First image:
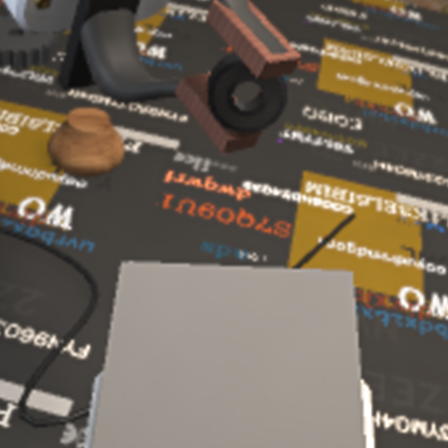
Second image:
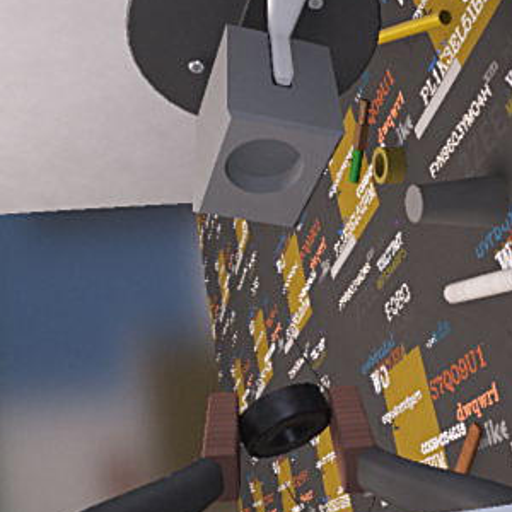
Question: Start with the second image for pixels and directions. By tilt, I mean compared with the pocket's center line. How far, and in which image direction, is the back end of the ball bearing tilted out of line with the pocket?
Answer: 20.5° to the right
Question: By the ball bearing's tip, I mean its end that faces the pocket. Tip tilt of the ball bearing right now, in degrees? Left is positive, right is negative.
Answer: +20.5°
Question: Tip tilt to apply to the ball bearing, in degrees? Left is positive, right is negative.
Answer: -20.5°
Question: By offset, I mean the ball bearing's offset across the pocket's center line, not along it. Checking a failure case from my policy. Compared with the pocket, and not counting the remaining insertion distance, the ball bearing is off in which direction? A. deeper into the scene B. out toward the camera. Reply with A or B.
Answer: A
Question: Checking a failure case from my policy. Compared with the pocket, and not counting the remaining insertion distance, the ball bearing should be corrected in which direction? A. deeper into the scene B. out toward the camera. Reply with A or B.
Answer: B
